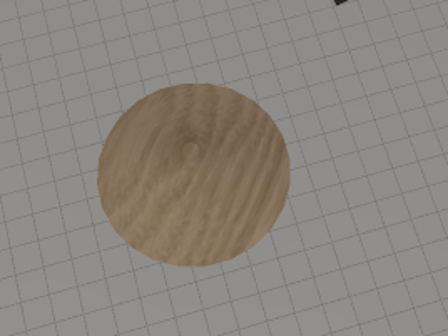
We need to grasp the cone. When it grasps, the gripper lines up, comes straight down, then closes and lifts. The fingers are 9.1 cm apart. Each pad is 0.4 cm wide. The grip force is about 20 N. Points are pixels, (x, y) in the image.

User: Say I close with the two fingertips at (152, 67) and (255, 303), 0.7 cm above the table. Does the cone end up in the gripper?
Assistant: No.
